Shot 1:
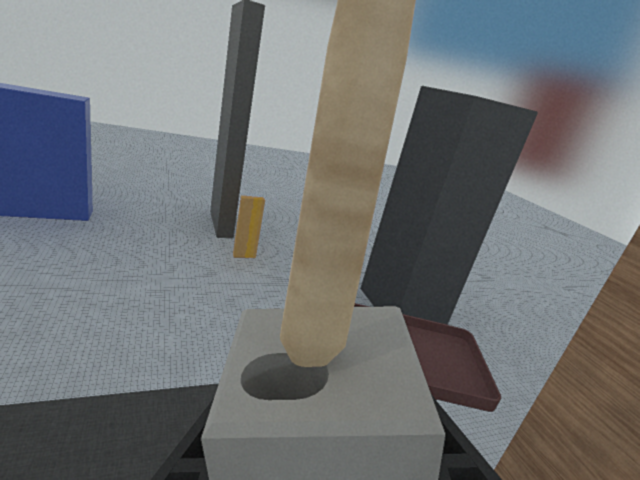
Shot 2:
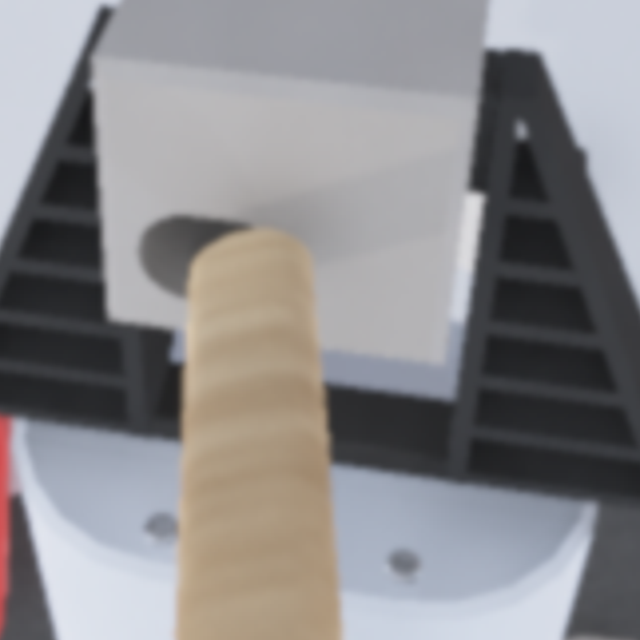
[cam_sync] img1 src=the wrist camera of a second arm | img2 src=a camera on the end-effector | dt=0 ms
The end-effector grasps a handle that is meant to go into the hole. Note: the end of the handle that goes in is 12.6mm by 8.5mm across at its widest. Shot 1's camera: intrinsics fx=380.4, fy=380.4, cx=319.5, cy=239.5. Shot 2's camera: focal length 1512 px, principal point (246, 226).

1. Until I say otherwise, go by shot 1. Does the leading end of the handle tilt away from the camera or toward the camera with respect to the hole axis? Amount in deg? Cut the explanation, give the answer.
toward, 8 deg
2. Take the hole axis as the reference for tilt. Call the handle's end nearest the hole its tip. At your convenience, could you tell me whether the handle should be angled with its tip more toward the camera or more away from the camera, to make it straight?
Away
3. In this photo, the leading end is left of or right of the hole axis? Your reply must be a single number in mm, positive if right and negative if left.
4.7
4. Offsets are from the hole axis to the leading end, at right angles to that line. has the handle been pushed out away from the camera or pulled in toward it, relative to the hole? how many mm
pushed out away from the camera, 2.6 mm
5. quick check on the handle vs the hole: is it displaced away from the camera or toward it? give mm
away from the camera, 2.6 mm
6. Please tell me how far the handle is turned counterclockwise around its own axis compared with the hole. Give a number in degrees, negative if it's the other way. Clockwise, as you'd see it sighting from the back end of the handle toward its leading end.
16
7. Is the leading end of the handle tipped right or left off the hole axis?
left
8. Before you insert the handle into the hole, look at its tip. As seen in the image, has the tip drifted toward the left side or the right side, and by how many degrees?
The left side, 12 degrees
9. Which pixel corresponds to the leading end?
(309, 358)
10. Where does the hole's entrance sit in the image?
(284, 374)
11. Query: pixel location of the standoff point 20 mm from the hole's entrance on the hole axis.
(278, 278)
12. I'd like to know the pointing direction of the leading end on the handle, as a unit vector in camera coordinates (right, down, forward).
[-0.17, 0.95, 0.25]
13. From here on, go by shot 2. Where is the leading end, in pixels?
(251, 251)
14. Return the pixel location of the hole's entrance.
(210, 261)
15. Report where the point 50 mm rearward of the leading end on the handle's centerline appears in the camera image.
(257, 596)
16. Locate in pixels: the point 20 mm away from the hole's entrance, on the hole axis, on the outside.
(168, 393)
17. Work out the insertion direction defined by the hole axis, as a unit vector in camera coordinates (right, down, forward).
[0.18, -0.62, 0.77]
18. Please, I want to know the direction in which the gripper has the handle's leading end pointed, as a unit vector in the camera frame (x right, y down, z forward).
[-0.01, -0.51, 0.86]
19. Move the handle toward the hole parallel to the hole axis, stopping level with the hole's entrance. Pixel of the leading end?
(252, 245)
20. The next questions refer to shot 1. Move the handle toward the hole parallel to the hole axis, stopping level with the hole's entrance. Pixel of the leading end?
(309, 363)
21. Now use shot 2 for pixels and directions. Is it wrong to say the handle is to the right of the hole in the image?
No
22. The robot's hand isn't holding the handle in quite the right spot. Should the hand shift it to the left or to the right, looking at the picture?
It should shift it to the left.
